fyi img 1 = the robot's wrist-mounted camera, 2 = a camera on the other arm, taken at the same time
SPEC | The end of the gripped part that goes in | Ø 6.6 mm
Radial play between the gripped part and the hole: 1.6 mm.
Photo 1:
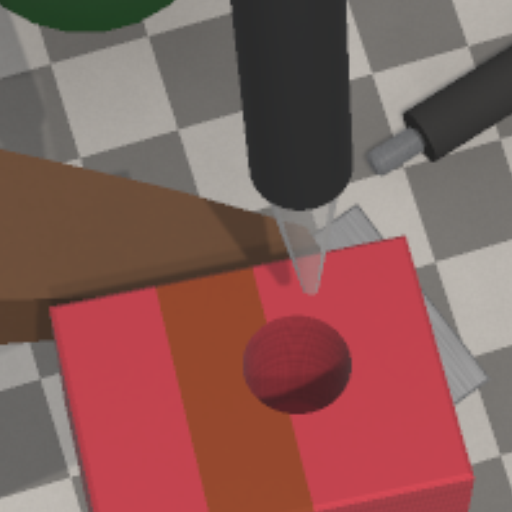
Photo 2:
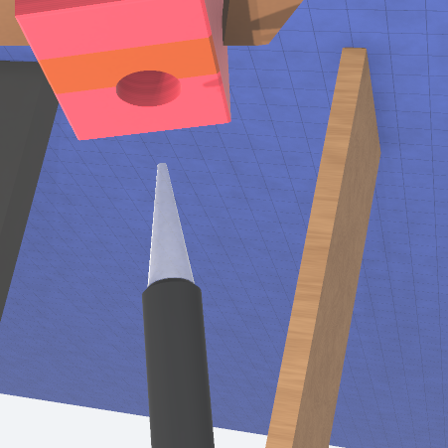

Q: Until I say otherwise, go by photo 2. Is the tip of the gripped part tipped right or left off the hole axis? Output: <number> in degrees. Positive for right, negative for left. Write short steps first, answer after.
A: Tip at x=162, y=165
30 mm back along its center line: x=176, y=359
If it were straight, that would be at x=167, y=363
The difference has a component of 8.8 px right
At about 7.42 px/mm, that's 8.8 / 7.42 = 1.2 mm
Its back end leans asin(1.2 / 30) = 2° that way, so its tip points left
Answer: -2
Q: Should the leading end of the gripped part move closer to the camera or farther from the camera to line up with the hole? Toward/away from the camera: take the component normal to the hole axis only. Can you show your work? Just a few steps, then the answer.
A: Photo 2: tip at x=162, y=165, hole at x=148, y=89
Photo 1: tip at x=310, y=288, hole at x=297, y=364
Let g be the gap along the axis, d the offset away from photo 2's camera, and s the offset to the right in photo 2
s ≈ 1.7 mm
In photo 2 it looks 10.6 mm out along the axis: 0.85 g + 0.53 d = 10.6
In photo 1 it looks 0.9 mm across the axis (right is positive): 1.0 d - 0.09 s = 0.9
Solving: g = 11.8 mm, d = 1.1 mm
Answer: Closer
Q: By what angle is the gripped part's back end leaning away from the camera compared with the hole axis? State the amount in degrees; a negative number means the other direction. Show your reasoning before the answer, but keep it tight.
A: If it were straight, the gripped part would be seen about 62° from end-on
It's seen about 59° from end-on
Its back end leans 62 - 59 = 3° closer to the camera, so its tip points farther from the camera
Answer: -3
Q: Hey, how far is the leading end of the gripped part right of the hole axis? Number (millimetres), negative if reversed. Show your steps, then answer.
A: Tip at x=162, y=165, hole at x=148, y=89
Gap along the axis ≈ 11.9 mm
Pushed straight in, it lands at x=160, y=92
Its miss has a component of 11.2 px right
Scale that way ≈ 6.79 px/mm
Offset = 11.2 / 6.79 = 1.6 mm
Answer: 1.6
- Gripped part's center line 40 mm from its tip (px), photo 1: x=290, y=26
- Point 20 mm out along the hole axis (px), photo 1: x=300, y=263
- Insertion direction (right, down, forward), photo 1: [0.01, 0.42, 0.91]
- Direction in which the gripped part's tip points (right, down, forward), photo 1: [0.07, 0.45, 0.89]
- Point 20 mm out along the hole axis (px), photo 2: x=151, y=213
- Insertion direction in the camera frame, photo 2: [-0.02, -0.95, 0.30]
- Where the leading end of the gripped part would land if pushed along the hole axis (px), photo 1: x=308, y=347
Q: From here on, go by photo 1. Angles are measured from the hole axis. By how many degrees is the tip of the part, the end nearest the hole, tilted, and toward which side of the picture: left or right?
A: 3° to the right
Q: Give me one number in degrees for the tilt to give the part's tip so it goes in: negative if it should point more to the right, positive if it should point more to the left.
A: +3°
